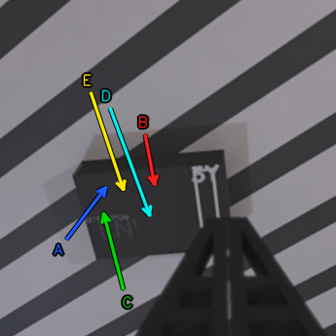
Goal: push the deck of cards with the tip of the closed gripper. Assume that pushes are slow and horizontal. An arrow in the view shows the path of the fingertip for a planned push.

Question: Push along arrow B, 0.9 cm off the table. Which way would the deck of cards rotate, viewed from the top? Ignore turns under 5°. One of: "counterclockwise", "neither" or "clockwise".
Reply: neither
